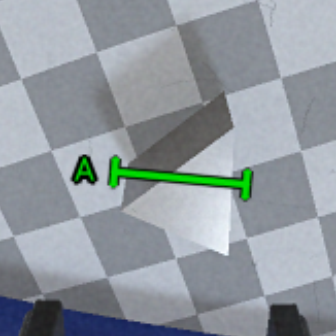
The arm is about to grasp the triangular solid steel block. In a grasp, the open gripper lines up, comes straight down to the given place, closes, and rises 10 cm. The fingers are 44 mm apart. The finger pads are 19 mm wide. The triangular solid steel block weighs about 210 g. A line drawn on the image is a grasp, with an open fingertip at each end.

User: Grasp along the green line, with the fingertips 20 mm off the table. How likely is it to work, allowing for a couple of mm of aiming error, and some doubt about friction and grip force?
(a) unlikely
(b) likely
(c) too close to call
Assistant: b
